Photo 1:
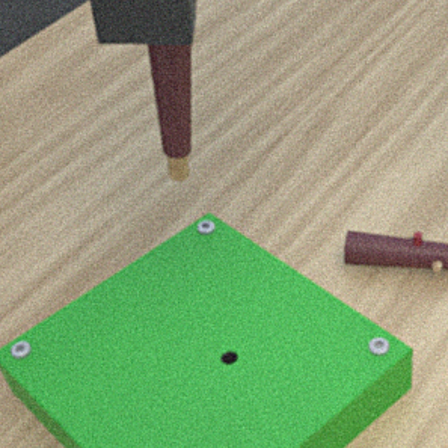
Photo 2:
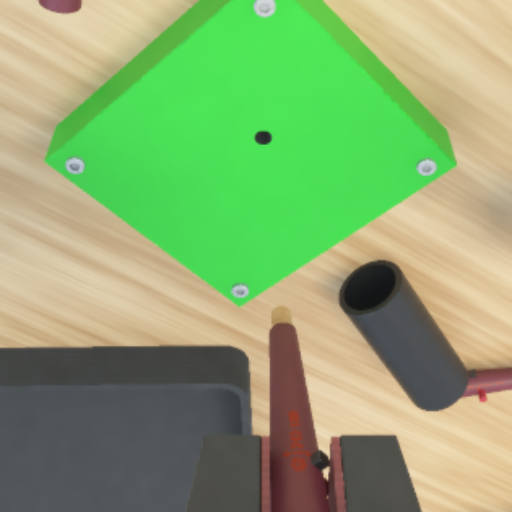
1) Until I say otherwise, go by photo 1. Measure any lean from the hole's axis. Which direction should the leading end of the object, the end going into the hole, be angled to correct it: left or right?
right

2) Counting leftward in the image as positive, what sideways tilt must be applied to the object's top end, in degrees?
7°

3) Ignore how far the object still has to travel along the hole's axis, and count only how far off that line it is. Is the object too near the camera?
Yes

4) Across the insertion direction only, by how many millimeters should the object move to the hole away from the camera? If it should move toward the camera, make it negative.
+3 mm

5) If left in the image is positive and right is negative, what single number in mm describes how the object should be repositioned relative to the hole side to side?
-2 mm

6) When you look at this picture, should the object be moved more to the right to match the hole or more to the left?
right

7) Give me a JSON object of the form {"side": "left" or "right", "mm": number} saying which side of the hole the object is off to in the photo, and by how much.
{"side": "left", "mm": 2}

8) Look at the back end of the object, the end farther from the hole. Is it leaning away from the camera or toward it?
Toward it

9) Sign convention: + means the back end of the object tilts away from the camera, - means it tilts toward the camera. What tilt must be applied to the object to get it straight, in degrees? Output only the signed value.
+4
